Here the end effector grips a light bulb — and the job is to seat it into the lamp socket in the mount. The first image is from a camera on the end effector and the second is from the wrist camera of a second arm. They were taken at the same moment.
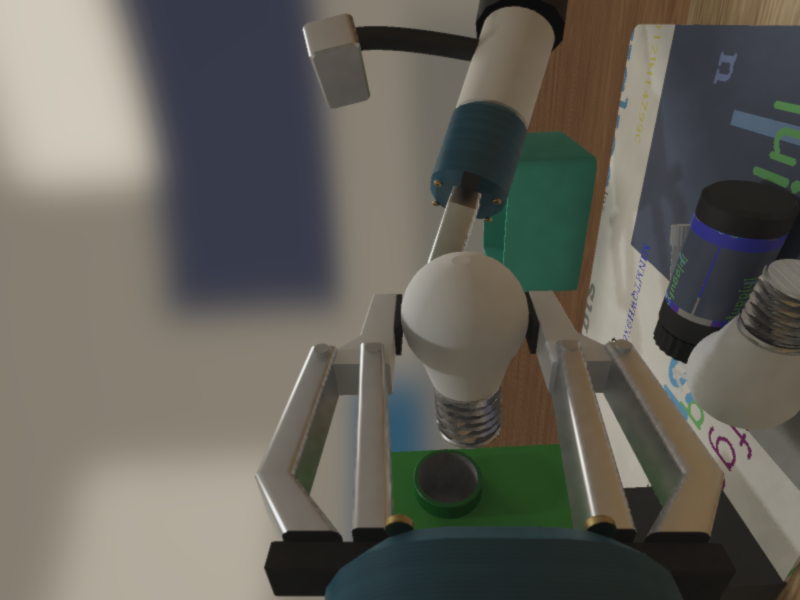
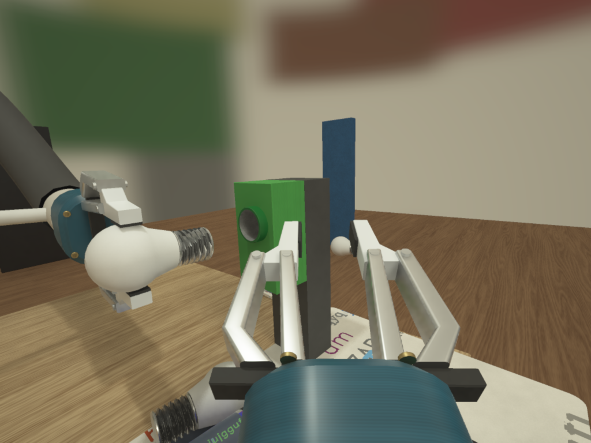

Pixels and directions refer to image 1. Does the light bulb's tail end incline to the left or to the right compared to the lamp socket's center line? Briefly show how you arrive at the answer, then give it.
Leading end at (469, 424)
50 mm back along its center line: (464, 323)
If it were straight, that would be at (472, 323)
The difference has a component of 8.6 px to the left
At about 2.93 px/mm, that's 8.6 / 2.93 = 2.9 mm
Its tail end leans asin(2.9 / 50) = 3° that way, so its leading end points to the right
Answer: left
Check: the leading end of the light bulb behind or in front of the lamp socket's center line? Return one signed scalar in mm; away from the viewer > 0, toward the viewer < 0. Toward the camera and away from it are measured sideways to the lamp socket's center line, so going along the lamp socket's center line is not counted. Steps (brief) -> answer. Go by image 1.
Image 1: leading end at (469, 424), lamp socket at (447, 476)
Image 2: leading end at (205, 243), lamp socket at (248, 225)
Let g be the gap along the axis, d the offset away from image 1's camera, and s the offset to the right in image 1
s ≈ 8.6 mm
In image 1 it looks 19.5 mm out along the axis: 0.6 g + 0.8 d - 0.02 s = 19.5
In image 2 it looks 34.5 mm out along the axis: 0.82 g - 0.54 d + 0.21 s = 34.5
Solving: g = 37.5 mm, d = -3.6 mm
Answer: -3.6
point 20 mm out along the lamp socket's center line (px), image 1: (447, 446)
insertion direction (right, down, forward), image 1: [0.04, 0.85, 0.53]
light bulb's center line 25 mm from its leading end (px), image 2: (173, 249)
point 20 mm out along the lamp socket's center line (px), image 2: (228, 229)
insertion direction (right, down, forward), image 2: [0.69, -0.16, 0.70]
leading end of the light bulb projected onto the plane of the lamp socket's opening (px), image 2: (246, 233)
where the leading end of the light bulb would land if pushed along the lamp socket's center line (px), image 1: (467, 484)
